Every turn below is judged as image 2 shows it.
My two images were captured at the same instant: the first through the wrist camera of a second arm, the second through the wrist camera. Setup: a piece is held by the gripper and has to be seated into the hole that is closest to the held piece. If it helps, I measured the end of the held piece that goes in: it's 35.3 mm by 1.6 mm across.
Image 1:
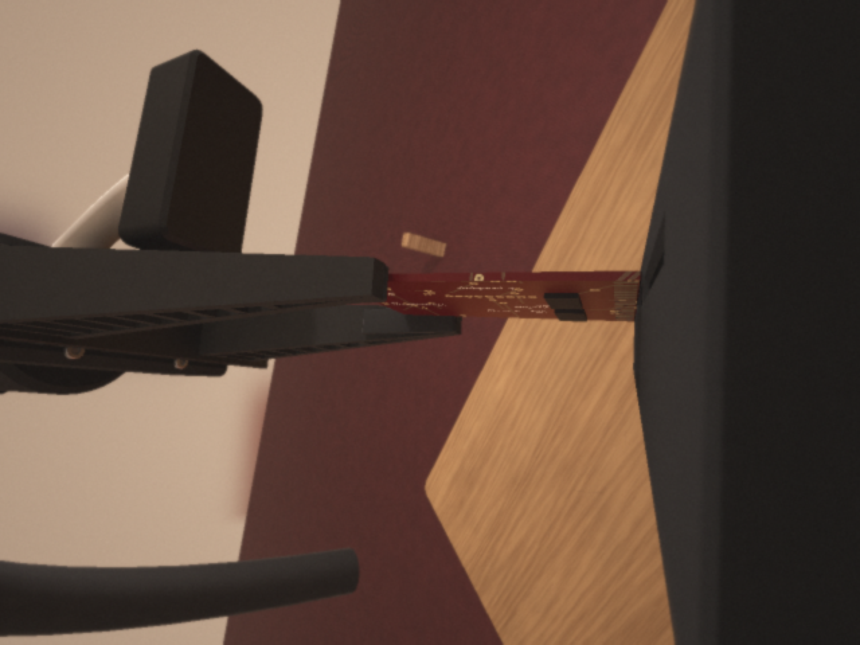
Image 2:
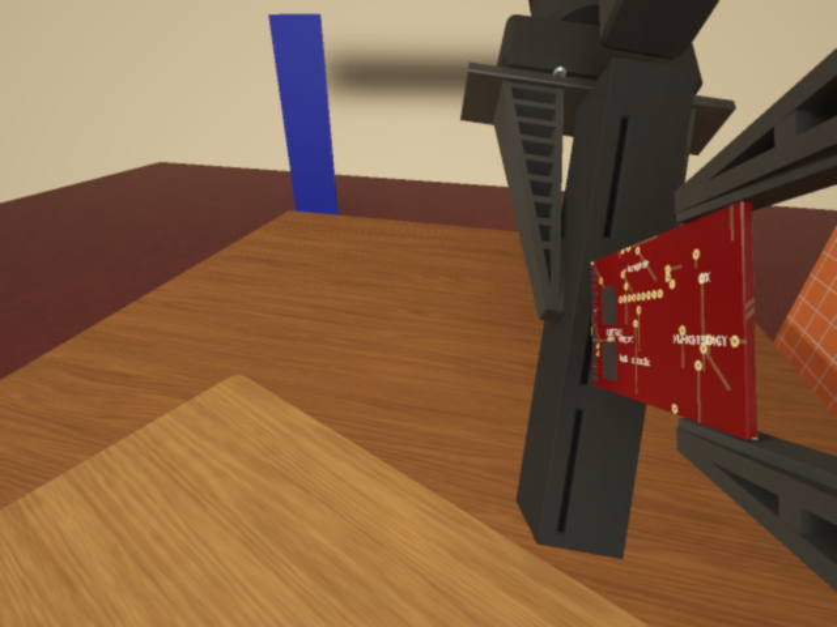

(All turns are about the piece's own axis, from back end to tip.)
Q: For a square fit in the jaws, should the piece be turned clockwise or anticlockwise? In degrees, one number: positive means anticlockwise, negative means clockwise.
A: 0
